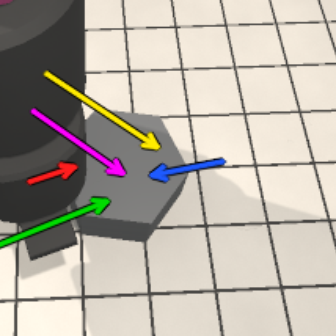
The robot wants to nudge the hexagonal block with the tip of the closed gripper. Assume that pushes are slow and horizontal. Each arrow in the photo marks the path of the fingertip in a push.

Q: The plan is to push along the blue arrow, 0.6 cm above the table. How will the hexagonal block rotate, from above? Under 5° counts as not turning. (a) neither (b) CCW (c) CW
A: a
